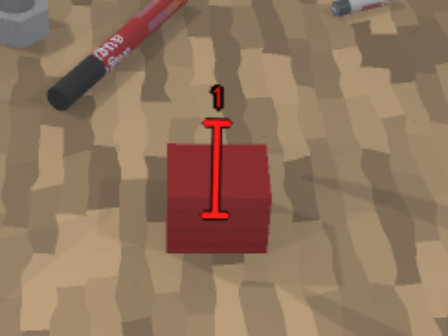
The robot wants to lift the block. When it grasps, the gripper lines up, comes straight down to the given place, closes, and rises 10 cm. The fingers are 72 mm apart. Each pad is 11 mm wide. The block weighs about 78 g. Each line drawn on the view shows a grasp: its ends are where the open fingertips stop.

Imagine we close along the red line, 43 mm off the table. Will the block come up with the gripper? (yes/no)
no
